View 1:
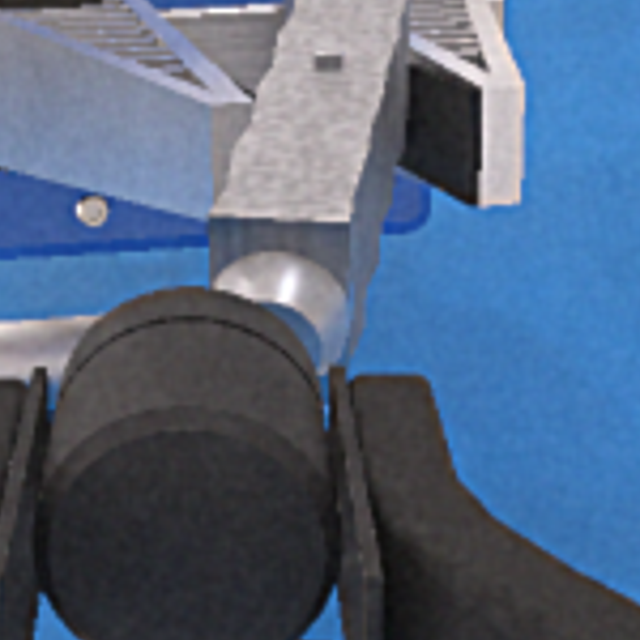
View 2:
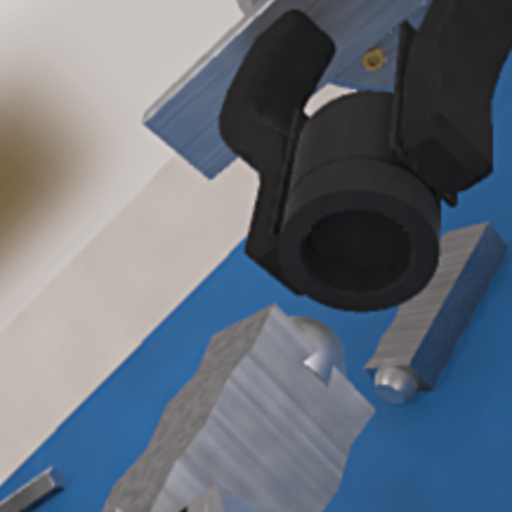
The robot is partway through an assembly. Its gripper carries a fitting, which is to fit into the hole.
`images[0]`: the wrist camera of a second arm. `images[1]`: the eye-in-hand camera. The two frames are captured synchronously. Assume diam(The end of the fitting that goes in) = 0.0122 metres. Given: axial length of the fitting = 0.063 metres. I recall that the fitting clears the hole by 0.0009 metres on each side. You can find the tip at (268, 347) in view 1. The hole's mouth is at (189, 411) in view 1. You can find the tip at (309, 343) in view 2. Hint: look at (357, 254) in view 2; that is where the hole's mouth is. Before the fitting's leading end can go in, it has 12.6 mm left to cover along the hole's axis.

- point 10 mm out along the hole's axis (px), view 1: (190, 362)
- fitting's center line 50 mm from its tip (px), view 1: (344, 93)
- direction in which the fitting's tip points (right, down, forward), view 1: [-0.26, 0.57, -0.78]
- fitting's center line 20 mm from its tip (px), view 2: (243, 458)
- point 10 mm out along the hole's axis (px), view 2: (351, 306)
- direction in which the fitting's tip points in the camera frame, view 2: [0.47, -0.67, 0.58]
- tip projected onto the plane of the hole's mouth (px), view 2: (319, 277)
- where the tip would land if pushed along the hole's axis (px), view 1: (273, 406)
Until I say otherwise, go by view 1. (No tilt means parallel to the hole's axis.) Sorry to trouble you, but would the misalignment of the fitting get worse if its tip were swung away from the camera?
Yes
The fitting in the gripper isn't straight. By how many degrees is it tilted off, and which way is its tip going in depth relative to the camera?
10.9°, tip away from the camera
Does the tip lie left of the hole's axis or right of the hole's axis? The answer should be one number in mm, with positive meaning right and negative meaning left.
6.5
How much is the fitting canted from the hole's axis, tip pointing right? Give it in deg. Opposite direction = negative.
-11.0
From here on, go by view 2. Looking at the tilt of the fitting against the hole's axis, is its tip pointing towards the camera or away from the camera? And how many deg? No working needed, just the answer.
towards, 0.8°
